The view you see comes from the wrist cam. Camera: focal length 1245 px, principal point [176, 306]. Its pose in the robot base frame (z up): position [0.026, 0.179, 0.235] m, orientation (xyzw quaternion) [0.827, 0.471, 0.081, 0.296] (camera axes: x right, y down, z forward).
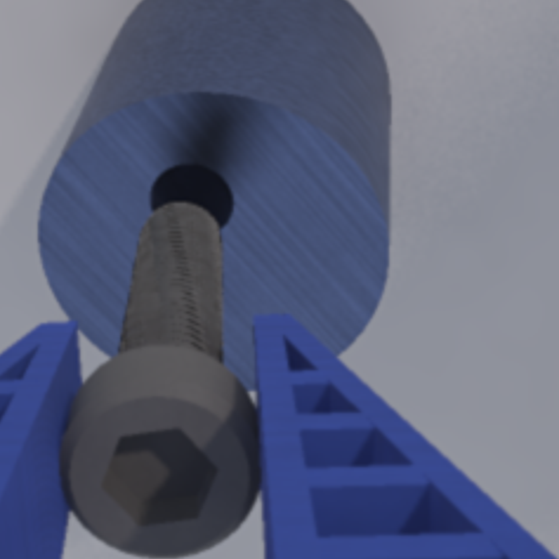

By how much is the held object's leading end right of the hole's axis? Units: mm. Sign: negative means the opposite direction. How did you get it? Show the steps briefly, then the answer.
Tip at [180, 241], hole at [191, 201]
Gap along the axis ≈ 11.3 mm
Pushed straight in, it lands at [191, 201]
Its miss has a component of 0.0 px left
Scale that way ≈ 6.73 px/mm
Offset = 0.0 / 6.73 = 0.0 mm
So: 0.0
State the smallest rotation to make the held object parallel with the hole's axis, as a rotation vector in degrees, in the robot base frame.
[13, 8, 0]
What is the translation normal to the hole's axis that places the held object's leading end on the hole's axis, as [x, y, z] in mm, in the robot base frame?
[0.0, 0.0, 0.0]
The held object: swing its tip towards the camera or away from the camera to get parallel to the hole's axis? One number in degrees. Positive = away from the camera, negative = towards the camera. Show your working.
If it were straight, the held object would be seen about 33° from end-on
It's seen about 18° from end-on
Its rear end leans 33 - 18 = 15° towards the camera, so its tip points away from the camera
So: -15
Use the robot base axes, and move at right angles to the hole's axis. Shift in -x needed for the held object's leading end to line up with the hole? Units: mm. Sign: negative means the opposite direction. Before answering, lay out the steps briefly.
Move right ≈ 0.0 mm, along [0.72, 0.70, 0.00]
Move away from the camera ≈ 0.0 mm, along [0.70, -0.72, 0.00]
x: 0.0 × 0.72 + 0.0 × 0.7 = 0.0 mm
So: 0.0
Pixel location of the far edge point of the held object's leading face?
[171, 278]
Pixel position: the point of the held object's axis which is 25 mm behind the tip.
[175, 305]
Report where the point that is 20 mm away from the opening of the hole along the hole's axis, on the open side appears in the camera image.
[171, 274]
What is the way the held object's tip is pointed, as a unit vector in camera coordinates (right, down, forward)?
[0.03, -0.36, 0.93]
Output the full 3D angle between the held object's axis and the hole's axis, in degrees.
15
